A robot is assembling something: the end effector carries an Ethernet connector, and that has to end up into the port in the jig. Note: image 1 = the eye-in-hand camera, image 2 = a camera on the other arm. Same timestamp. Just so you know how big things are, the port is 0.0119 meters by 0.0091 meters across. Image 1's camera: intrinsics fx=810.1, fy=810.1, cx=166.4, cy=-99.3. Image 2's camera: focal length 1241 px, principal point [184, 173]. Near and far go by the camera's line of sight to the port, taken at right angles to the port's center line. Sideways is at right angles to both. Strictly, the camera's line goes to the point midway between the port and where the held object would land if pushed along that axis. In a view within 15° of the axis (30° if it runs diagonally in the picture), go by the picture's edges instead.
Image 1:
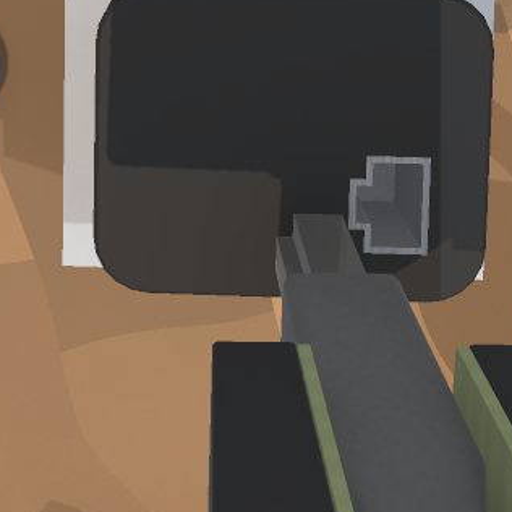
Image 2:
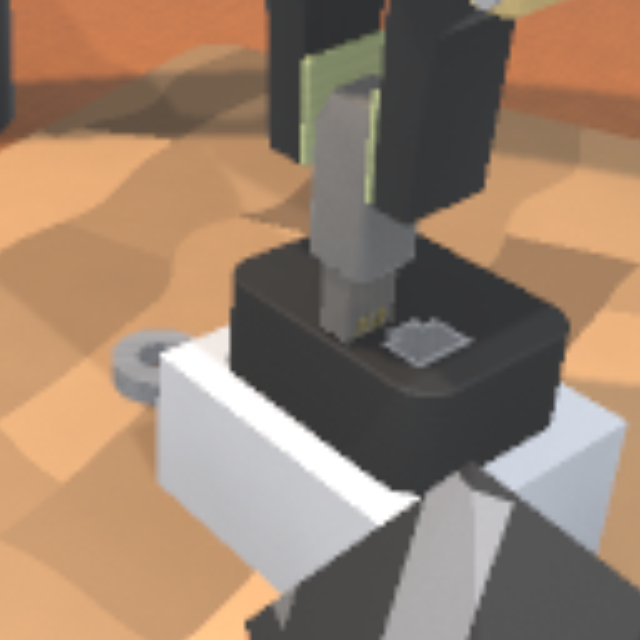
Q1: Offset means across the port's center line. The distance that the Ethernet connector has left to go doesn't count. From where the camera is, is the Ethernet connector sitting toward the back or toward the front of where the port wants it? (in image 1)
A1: back
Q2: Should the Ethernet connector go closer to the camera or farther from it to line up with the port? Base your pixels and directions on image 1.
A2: Closer
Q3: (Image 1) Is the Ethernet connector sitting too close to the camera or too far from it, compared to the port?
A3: Too far
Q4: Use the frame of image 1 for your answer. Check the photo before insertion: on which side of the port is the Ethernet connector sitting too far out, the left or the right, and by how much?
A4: The left, 12.9 mm
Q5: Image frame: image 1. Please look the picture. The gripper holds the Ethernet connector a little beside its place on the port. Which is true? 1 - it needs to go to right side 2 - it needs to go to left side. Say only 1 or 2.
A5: 1
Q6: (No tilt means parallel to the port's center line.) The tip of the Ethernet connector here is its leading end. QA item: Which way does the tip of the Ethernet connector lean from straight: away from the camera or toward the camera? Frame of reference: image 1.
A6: The tip leans 5° toward the camera.
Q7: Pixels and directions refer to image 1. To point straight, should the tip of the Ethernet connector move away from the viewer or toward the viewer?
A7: away
